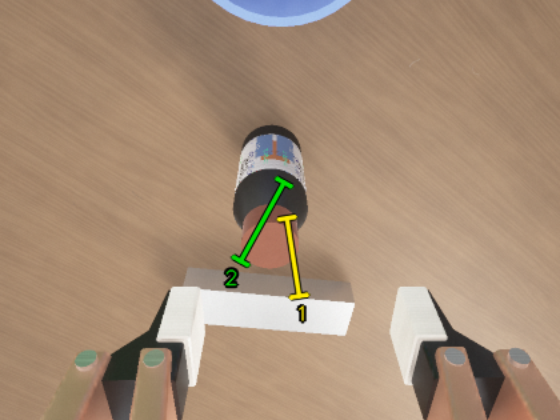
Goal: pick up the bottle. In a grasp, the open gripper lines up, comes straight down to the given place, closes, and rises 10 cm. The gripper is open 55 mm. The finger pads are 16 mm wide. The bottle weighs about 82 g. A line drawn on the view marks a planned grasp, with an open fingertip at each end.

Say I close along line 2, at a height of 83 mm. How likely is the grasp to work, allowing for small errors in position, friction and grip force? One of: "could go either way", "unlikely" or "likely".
likely
